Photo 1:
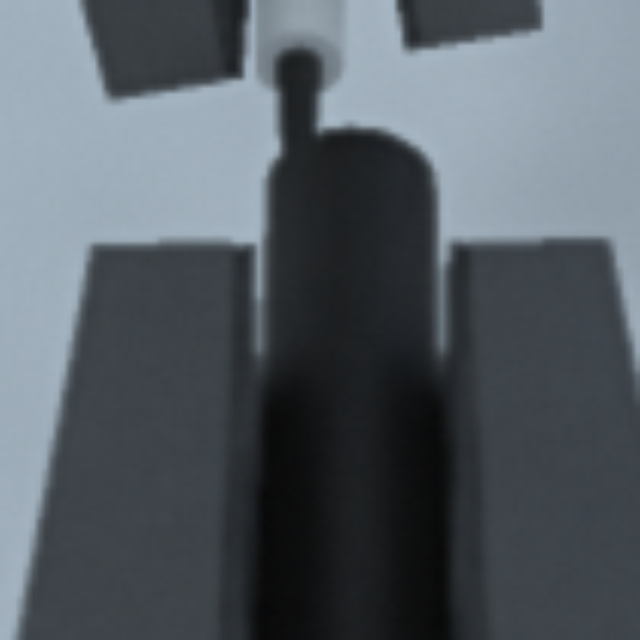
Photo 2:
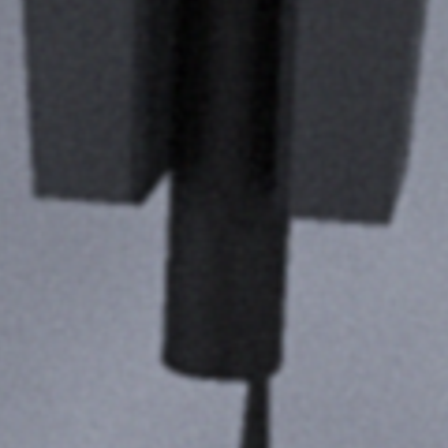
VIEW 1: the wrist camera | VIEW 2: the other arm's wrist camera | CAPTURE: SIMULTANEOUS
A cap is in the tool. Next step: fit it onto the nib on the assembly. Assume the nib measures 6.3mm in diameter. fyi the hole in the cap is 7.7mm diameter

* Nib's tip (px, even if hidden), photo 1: (297, 185)
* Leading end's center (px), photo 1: (351, 185)
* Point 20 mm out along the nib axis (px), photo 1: (293, 439)
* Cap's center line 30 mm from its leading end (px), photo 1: (353, 584)
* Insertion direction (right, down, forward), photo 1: [-0.02, -0.63, 0.78]
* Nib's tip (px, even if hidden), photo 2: (259, 371)
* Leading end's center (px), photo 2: (221, 367)
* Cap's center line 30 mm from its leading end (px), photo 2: (239, 14)
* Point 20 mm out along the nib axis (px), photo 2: (272, 140)
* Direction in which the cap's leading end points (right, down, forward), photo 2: [-0.06, 0.97, 0.23]
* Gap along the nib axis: 0.2 mm
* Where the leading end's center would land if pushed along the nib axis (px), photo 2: (221, 368)
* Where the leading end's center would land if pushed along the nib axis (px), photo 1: (351, 183)
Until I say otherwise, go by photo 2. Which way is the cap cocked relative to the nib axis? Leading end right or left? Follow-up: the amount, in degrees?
0°
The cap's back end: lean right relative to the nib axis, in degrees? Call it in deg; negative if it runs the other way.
0
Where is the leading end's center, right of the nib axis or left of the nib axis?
Left
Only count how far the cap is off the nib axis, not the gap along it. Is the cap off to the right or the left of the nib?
It's off to the left.
